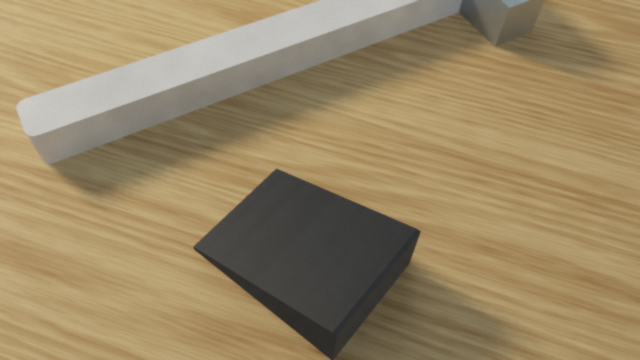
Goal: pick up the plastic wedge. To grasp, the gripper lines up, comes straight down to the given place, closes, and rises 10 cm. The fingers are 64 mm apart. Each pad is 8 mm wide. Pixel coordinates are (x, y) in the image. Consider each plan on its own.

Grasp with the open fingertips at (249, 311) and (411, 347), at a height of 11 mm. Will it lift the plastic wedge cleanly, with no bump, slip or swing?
No.

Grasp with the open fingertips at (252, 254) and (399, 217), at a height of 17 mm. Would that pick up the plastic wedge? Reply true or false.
false
